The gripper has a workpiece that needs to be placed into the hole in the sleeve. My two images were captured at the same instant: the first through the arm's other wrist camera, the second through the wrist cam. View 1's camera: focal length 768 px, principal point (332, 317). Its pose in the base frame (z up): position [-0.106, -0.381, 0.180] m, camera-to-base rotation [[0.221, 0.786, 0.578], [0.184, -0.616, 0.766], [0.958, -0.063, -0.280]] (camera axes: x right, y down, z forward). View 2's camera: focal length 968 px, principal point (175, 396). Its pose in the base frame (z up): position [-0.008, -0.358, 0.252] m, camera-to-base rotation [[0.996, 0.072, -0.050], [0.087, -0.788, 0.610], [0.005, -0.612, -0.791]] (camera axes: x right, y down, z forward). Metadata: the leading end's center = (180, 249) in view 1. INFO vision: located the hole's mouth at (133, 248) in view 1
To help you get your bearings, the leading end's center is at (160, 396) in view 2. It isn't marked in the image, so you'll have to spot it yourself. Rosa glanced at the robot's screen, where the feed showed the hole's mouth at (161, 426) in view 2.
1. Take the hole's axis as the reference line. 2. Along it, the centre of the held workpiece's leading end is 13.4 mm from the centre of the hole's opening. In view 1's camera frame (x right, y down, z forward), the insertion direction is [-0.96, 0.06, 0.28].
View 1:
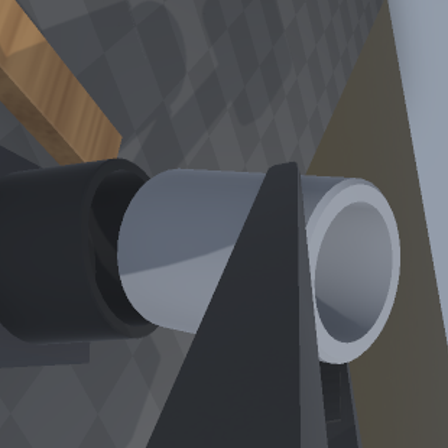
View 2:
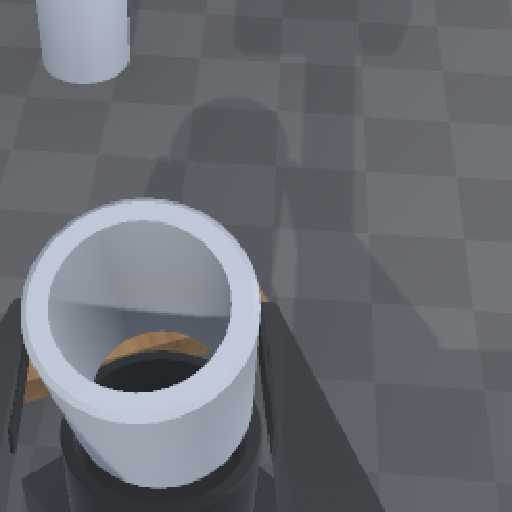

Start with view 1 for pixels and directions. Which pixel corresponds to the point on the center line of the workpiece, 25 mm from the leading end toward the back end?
(260, 260)
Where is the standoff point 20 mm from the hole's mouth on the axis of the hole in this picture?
(208, 241)
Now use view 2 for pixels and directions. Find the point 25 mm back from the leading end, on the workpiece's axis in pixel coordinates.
(151, 357)
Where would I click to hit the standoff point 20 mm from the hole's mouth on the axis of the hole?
(160, 368)
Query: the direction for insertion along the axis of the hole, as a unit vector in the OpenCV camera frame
[0.00, 0.61, 0.79]
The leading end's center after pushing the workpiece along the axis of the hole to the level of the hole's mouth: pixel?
(161, 434)
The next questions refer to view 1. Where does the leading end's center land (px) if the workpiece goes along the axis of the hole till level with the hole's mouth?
(130, 254)
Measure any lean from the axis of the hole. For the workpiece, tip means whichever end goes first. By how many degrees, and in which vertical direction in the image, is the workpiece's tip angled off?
9.3° up
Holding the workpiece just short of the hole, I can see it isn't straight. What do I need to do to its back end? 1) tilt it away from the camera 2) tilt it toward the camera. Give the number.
1
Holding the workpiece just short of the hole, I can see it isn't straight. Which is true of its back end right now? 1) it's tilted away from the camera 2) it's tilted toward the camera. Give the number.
2
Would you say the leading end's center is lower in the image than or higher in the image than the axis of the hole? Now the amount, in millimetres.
1.2 mm lower
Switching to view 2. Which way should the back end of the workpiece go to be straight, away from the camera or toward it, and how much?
Away from the camera, 21.0 degrees.
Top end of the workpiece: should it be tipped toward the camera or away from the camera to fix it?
away
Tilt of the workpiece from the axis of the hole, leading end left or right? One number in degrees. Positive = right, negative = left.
+3.6
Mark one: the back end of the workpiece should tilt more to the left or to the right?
right
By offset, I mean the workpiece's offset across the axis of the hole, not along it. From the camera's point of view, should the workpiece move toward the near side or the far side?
Toward the far side.
